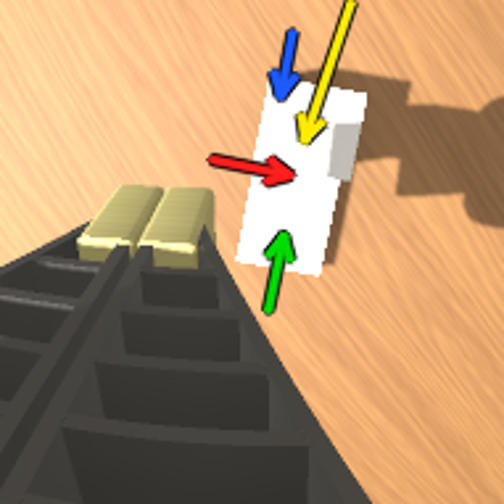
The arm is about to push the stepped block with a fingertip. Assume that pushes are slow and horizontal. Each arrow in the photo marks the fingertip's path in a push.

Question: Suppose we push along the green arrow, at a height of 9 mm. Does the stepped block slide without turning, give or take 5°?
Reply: Yes

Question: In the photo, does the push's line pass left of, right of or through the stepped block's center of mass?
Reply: Through it

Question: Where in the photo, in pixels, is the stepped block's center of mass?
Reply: (301, 154)

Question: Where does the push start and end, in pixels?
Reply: From (268, 310) to (283, 236)
